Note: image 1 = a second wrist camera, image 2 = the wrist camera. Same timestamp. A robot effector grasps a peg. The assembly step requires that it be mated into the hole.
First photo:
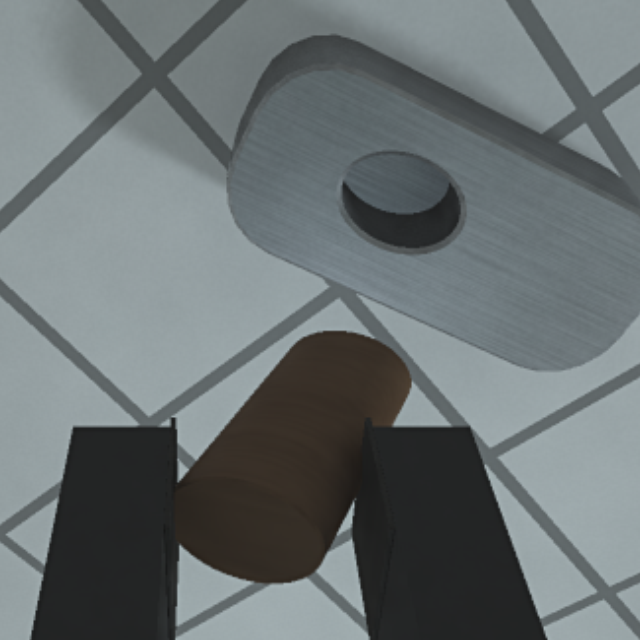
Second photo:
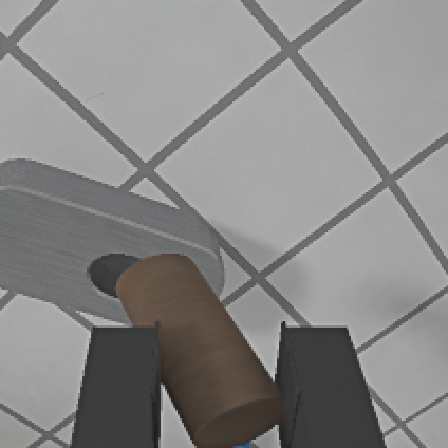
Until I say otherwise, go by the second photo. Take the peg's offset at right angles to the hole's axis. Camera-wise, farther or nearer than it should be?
Nearer
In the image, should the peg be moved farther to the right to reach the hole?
No
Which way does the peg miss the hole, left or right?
right
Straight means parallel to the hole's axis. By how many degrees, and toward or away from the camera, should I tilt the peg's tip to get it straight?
5.8 degrees, away from the camera.
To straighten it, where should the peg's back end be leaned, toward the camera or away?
It should be leaned toward the camera.
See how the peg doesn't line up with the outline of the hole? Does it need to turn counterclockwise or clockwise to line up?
clockwise
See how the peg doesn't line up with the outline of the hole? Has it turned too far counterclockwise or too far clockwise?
counterclockwise
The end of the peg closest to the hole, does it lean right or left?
It leans left.
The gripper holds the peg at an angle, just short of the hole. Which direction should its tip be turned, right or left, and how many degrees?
Right, 18.1 degrees
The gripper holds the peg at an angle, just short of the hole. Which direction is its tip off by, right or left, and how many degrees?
Left, 18.1 degrees
